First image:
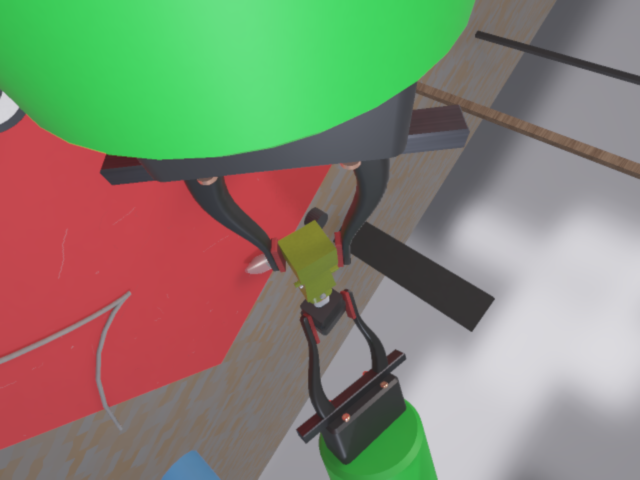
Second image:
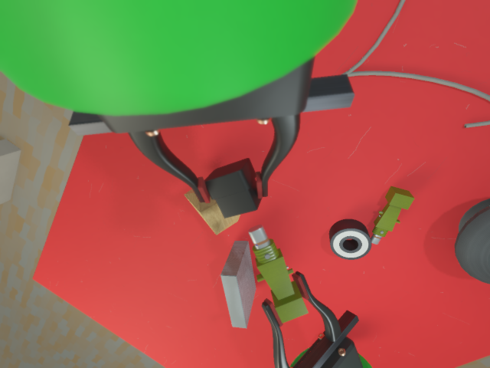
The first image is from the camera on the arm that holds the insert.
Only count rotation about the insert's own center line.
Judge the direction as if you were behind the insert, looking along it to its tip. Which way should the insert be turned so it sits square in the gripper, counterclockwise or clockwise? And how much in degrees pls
29 degrees clockwise
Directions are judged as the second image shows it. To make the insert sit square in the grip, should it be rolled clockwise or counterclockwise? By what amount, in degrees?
29 degrees counterclockwise
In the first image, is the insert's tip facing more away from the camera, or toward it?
away
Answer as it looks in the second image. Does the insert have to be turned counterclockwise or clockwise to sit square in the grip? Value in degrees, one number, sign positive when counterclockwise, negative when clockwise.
29
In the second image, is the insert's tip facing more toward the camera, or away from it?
toward
